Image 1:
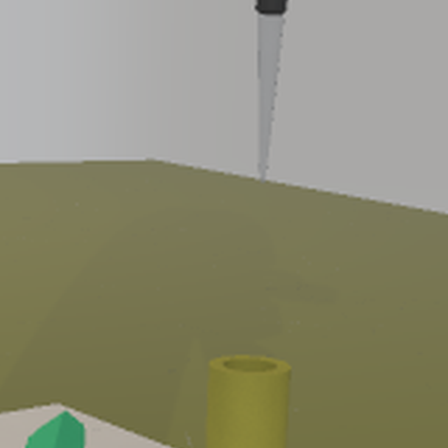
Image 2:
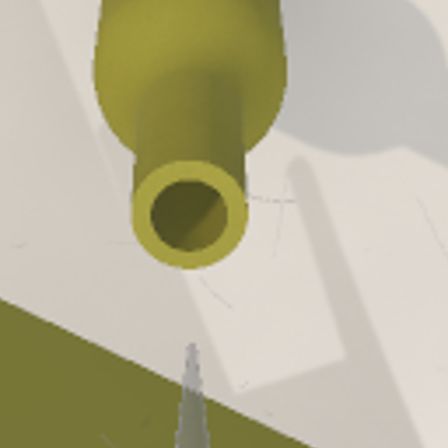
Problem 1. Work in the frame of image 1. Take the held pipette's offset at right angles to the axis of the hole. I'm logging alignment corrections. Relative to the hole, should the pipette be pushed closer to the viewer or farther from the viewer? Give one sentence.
It should be pushed closer to the viewer.
